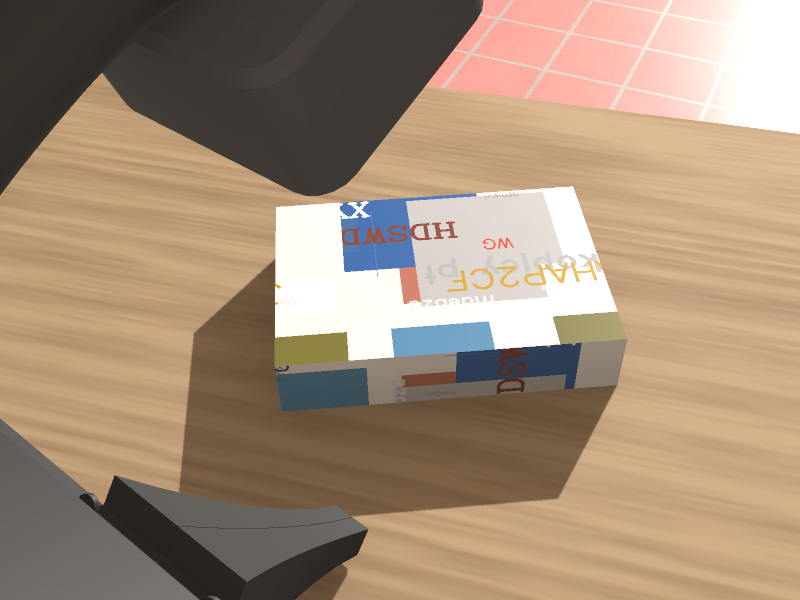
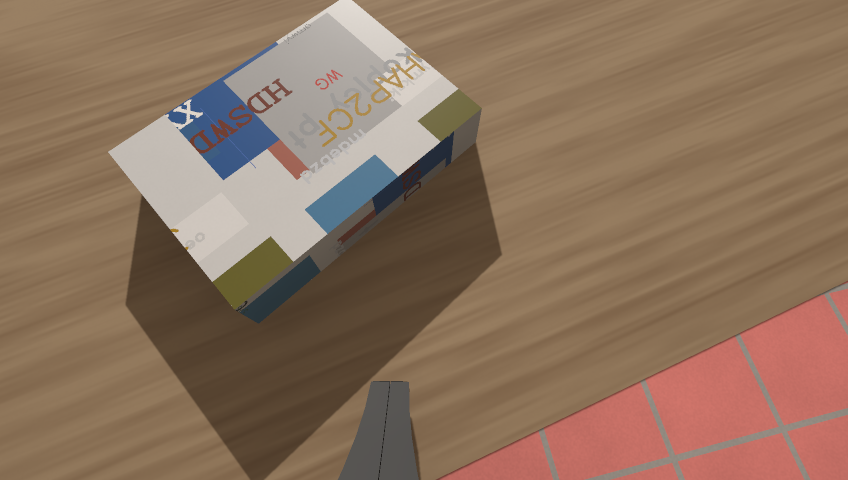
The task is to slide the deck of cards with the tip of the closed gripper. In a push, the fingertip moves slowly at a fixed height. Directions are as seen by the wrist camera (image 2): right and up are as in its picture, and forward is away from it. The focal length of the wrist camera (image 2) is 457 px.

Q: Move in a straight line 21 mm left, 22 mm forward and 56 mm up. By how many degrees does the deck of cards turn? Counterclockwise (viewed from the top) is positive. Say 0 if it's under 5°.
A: 0

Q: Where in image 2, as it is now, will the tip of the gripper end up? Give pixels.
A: [332, 201]

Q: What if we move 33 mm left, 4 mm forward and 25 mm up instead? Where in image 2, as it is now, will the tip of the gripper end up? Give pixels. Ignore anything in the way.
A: [280, 298]

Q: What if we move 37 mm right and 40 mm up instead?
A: [520, 249]
